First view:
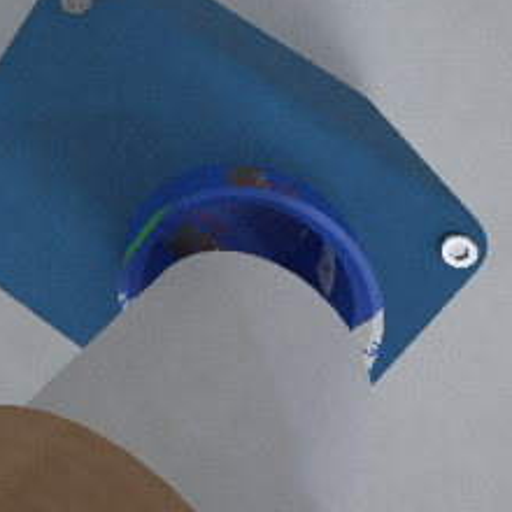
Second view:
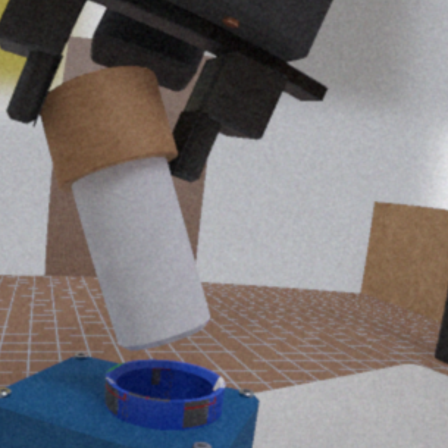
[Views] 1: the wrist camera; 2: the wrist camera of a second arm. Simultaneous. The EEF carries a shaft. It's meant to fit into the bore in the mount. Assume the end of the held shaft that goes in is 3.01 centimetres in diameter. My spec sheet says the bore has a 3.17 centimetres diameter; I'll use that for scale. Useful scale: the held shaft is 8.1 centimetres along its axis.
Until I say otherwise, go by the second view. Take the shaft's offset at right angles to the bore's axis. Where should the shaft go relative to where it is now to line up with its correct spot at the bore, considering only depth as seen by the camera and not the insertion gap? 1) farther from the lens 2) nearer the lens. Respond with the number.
2
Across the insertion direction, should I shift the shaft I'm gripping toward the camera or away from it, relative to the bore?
I should shift it toward the camera.
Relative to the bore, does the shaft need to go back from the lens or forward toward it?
Forward toward the lens, 0.7 mm.
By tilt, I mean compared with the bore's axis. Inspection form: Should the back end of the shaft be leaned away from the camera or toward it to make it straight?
The back end should be leaned 4° toward the camera.
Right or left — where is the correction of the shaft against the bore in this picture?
Right
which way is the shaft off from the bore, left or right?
left
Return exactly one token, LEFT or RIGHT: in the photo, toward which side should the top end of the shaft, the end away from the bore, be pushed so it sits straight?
RIGHT
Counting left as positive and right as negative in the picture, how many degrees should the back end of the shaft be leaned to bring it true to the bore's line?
-22°
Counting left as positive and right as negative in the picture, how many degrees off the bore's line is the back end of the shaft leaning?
22°
